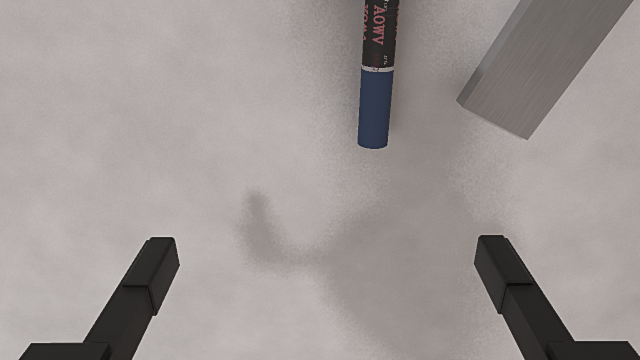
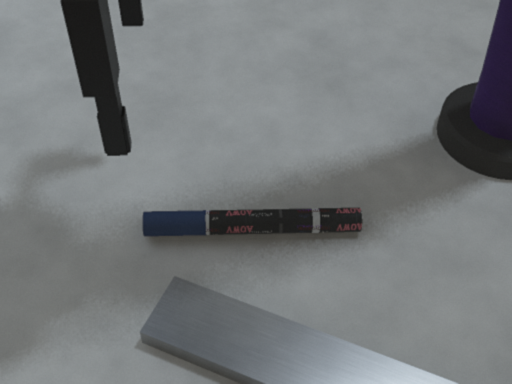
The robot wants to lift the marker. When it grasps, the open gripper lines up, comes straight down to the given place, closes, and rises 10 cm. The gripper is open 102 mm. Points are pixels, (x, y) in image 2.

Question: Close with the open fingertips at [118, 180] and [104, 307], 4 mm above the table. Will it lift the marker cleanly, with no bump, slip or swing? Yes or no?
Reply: No
